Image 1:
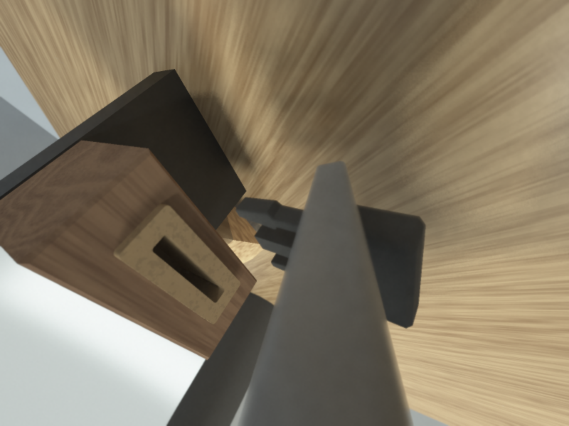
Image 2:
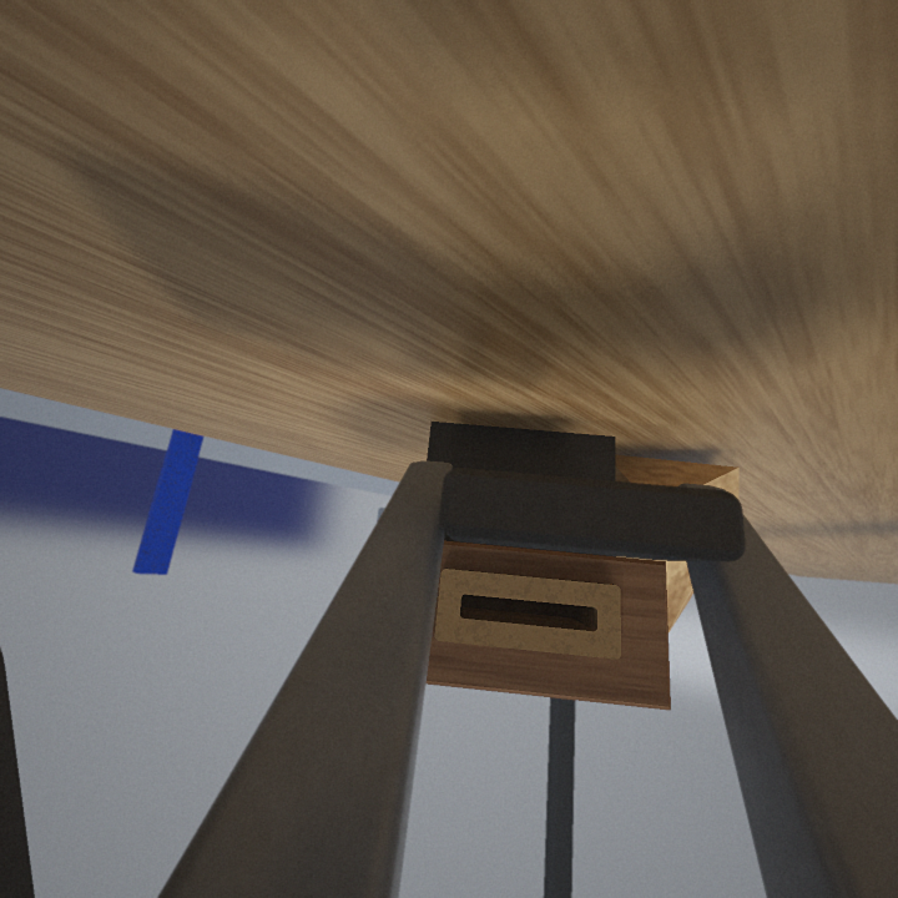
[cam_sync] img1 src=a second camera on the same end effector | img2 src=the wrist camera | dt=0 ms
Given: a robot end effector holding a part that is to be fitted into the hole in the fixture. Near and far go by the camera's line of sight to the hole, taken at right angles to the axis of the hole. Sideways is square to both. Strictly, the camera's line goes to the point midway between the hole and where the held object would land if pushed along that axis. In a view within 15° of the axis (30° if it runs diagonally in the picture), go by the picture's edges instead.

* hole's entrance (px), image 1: x=194, y=273
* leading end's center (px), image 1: x=261, y=235
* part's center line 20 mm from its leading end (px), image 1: x=336, y=259
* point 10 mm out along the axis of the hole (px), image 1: x=222, y=287
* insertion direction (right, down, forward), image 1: [-0.82, -0.20, 0.54]
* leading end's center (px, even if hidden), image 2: x=537, y=532
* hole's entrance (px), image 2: x=528, y=612
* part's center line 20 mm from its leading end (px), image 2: x=560, y=524
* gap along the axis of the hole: 11.5 mm
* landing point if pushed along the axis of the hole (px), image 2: x=528, y=536
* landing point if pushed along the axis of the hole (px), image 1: x=228, y=225
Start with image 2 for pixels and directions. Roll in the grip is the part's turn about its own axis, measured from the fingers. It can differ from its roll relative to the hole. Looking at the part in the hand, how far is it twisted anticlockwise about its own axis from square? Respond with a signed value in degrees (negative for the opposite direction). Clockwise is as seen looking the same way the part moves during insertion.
0
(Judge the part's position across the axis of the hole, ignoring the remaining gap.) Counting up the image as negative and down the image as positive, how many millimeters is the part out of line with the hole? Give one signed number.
-14.9 mm
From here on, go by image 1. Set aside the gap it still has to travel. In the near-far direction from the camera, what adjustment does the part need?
Move it nearer the camera.
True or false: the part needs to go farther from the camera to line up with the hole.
False
